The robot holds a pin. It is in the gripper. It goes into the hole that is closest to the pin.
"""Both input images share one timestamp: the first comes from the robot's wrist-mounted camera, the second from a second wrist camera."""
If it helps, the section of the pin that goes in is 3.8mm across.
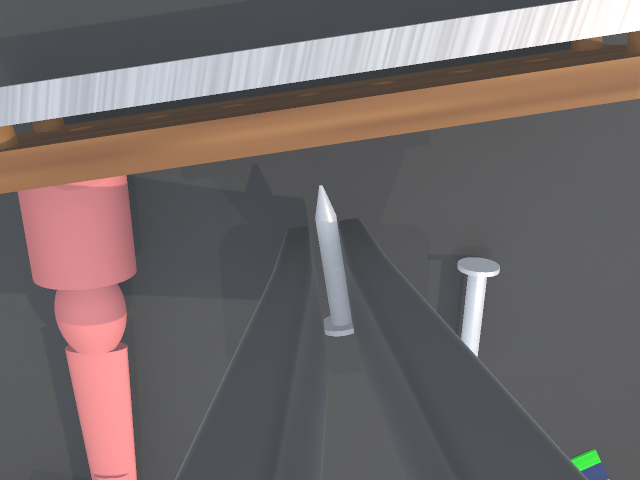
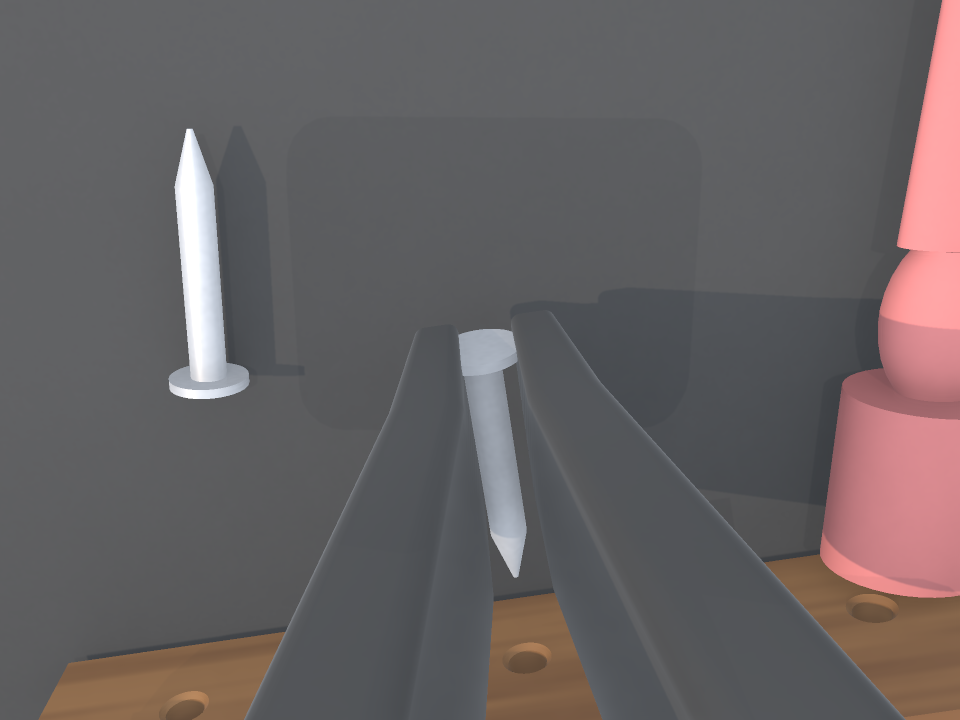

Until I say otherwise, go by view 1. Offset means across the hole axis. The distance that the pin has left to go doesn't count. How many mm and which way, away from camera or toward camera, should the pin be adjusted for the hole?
0.6 mm toward the camera.
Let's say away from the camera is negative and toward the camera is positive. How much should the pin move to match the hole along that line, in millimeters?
+0.6 mm
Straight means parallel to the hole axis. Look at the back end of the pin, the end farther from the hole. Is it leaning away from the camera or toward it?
Toward it
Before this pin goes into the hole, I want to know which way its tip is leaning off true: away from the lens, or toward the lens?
Away from the lens
